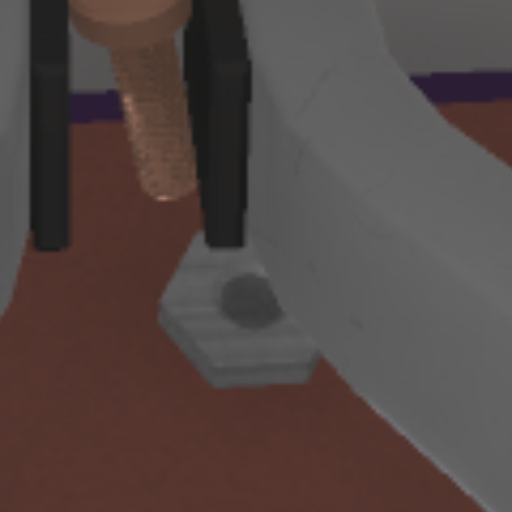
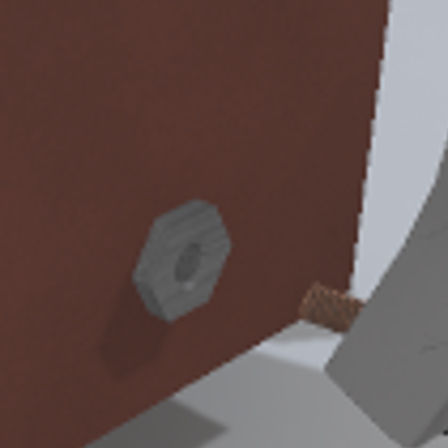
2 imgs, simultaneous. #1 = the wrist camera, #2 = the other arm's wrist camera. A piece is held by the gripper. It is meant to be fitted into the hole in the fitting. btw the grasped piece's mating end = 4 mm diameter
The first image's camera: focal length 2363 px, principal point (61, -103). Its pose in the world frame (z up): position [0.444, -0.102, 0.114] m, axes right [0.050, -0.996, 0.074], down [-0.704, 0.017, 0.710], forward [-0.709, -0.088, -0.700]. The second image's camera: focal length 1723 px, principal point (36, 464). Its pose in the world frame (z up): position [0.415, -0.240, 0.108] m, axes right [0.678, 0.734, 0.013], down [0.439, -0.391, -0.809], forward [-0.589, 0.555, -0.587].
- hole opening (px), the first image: (252, 295)
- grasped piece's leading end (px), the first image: (169, 176)
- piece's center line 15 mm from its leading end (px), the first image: (136, 19)
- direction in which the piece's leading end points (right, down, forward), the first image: [0.16, 0.69, 0.70]
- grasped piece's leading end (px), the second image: (309, 302)
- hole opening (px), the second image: (192, 265)
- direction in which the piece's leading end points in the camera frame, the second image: [-0.82, -0.36, 0.45]
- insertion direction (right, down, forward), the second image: [-0.71, -0.42, 0.56]
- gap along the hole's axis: 10.3 mm
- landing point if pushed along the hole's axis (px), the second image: (227, 264)
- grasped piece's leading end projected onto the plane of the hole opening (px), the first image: (163, 273)
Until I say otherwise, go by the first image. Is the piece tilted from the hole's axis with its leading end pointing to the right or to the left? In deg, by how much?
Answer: right, 9.6°
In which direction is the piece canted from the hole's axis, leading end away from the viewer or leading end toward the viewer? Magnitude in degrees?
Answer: away, 1.2°
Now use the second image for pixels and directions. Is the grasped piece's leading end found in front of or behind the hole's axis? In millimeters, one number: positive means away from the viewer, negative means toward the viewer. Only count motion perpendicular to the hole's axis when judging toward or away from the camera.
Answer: 5.8
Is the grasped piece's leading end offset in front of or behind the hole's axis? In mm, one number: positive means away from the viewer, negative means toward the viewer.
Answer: 5.8
